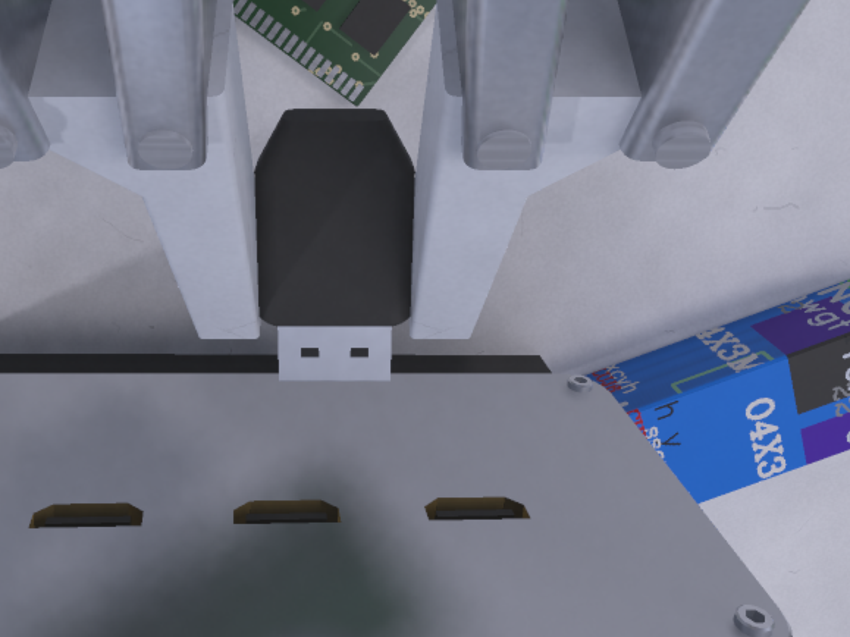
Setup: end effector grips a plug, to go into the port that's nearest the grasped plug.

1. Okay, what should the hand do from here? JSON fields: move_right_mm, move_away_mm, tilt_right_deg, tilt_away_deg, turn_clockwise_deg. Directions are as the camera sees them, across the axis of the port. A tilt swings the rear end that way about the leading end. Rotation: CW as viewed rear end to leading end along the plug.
{"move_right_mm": -5.4, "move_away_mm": 1.7, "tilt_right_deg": 3, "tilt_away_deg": 0, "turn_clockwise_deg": -6}
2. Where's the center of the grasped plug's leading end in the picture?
(334, 374)
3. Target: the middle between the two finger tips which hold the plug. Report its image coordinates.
(334, 294)
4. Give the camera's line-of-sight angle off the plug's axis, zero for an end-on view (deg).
61
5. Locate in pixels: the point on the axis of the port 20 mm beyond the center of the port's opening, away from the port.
(292, 384)
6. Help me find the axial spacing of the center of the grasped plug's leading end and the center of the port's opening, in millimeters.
22.7
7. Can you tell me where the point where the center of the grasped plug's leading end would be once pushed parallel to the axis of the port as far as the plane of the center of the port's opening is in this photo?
(325, 521)
